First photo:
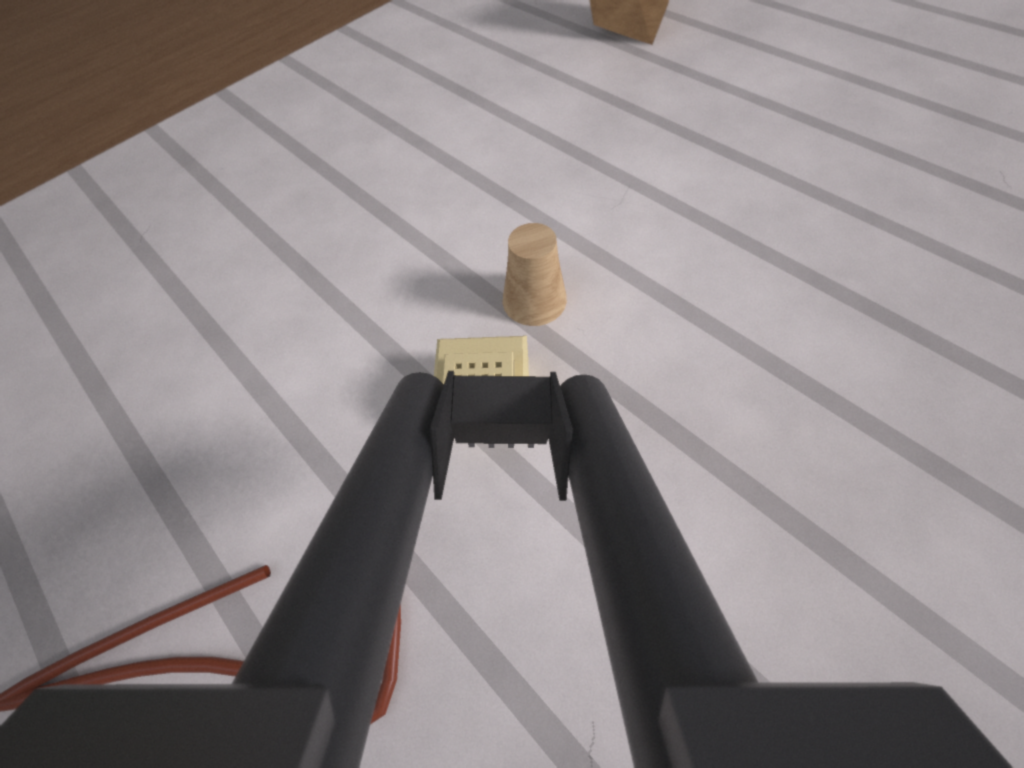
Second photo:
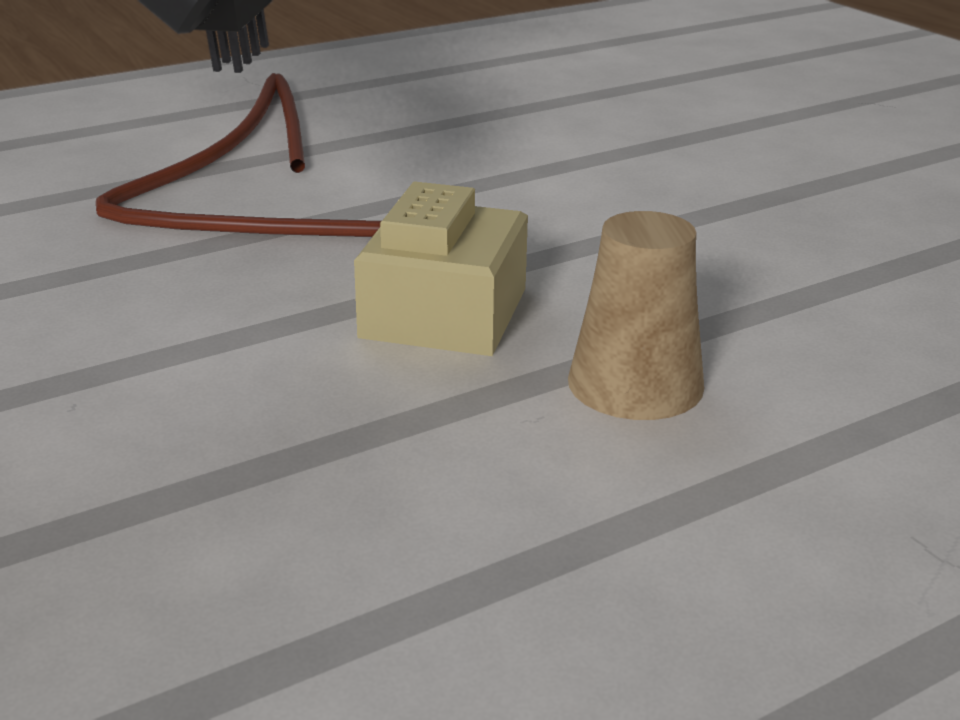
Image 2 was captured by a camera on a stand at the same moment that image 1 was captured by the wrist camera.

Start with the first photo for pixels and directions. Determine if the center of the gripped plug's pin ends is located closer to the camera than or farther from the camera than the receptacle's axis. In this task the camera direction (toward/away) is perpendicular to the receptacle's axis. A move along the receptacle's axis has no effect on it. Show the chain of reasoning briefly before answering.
The first photo: bottom at (501, 435), receptacle at (477, 370)
The second photo: bottom at (241, 58), receptacle at (429, 203)
Let g be the gap along the axis, d the offset away from the first photo's camera, and s the offset to the right in the first photo
s ≈ 1.9 mm
In the first photo it looks -18.0 mm out along the axis: 0.51 g + 0.86 d - 0.01 s = -18.0
In the second photo it looks 32.8 mm out along the axis: 0.92 g - 0.01 d - 0.39 s = 32.8
Solving: g = 36.0 mm, d = -42.3 mm
Answer: closer
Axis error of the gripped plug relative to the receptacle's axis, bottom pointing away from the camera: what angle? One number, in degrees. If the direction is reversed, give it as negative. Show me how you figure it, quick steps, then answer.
If it were straight, the gripped plug would be seen about 22° from end-on
It's seen about 19° from end-on
Its rear end leans 22 - 19 = 3° closer to the camera, so its bottom points farther from the camera
Answer: +3
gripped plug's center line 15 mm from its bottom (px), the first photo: (501, 414)
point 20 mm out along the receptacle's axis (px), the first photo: (469, 341)
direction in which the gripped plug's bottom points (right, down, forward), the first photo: [-0.03, 0.43, 0.90]
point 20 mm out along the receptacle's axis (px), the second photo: (428, 124)
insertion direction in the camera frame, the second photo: [-0.01, 0.86, 0.50]
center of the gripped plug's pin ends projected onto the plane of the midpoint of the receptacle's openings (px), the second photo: (254, 205)
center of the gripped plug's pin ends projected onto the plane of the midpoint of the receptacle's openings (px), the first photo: (511, 475)
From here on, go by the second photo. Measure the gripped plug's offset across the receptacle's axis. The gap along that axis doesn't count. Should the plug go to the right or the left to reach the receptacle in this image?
The right
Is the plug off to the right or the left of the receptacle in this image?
The left
